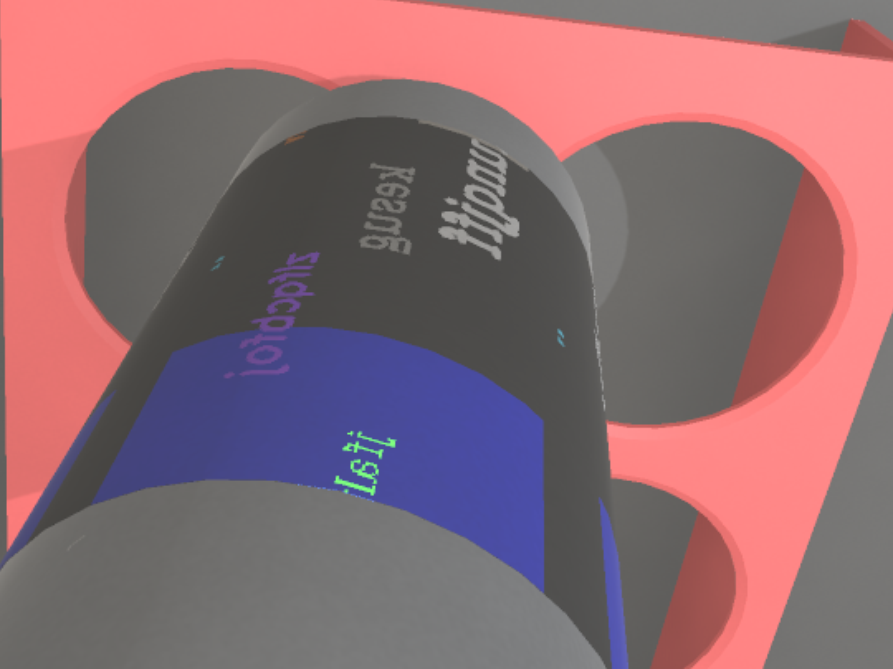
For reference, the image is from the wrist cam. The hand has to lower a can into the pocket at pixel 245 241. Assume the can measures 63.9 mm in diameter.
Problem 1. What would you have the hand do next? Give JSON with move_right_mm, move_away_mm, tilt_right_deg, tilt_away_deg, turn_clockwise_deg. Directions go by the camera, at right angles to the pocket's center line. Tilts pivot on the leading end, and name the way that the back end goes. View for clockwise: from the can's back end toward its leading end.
{"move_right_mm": -28.3, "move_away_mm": 4.1, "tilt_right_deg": 7, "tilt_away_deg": -1, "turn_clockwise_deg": 0}

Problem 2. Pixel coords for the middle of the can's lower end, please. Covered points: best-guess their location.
(404, 246)

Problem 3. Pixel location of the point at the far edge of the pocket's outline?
(235, 390)

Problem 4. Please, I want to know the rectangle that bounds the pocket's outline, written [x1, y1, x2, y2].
[64, 70, 425, 391]

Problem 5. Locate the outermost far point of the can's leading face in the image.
(387, 385)

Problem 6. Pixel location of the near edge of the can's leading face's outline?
(425, 88)

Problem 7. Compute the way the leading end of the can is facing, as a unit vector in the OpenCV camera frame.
[0.13, -0.40, 0.91]

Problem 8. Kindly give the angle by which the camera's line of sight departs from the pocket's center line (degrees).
29°
